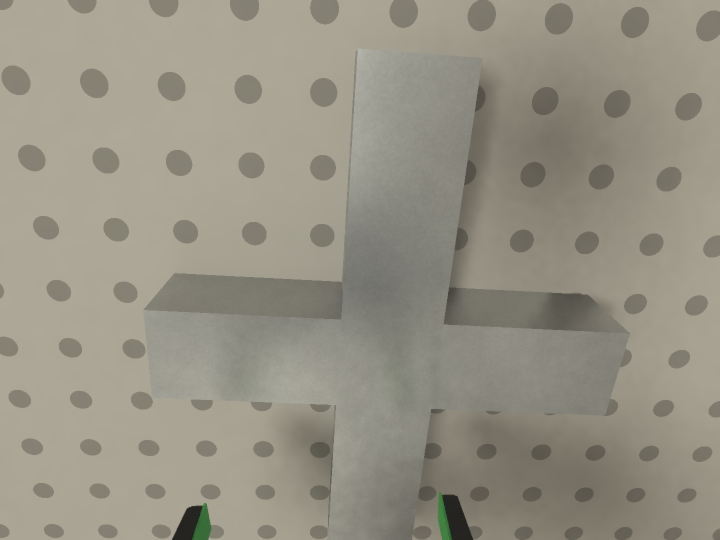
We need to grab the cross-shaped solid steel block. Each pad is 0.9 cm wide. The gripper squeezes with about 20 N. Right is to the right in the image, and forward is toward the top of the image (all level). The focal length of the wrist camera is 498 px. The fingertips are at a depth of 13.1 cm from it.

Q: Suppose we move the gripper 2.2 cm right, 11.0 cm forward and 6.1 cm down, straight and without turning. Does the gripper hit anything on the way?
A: Yes.
